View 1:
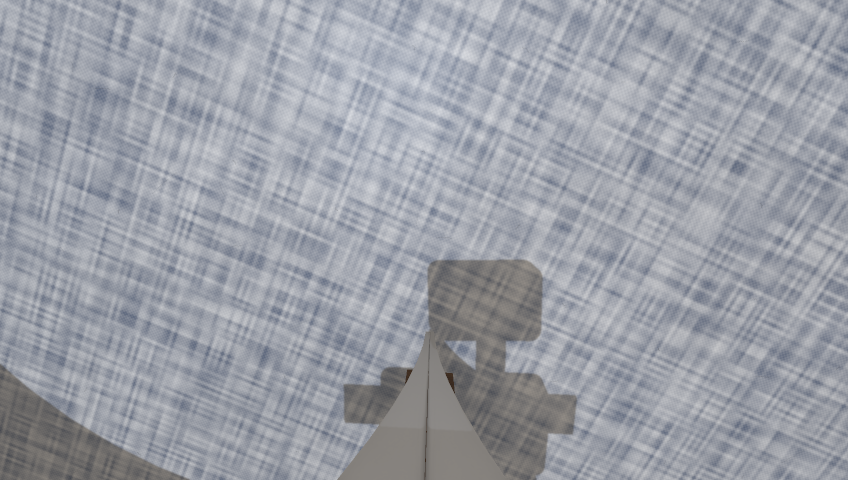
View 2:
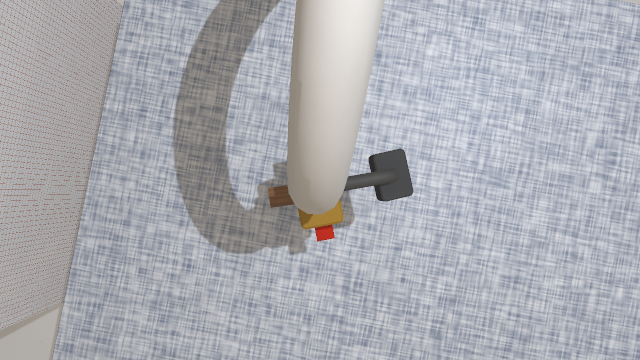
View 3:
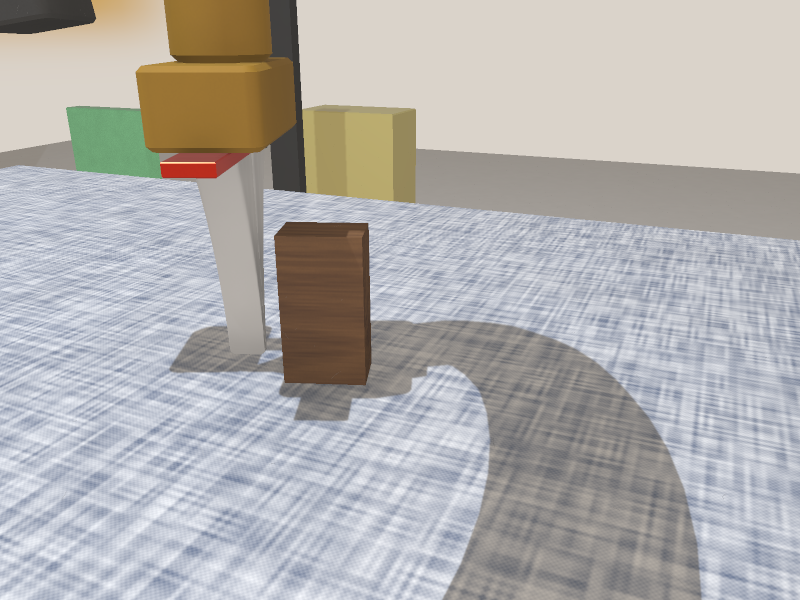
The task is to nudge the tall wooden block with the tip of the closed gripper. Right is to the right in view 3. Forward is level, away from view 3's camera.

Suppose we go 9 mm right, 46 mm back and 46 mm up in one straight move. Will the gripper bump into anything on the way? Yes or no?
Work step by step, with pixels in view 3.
Path of the gripper's tip: (248, 352) to (239, 300)
Height above the table: 10 mm to 56 mm
Nothing is in the way.
Answer: No
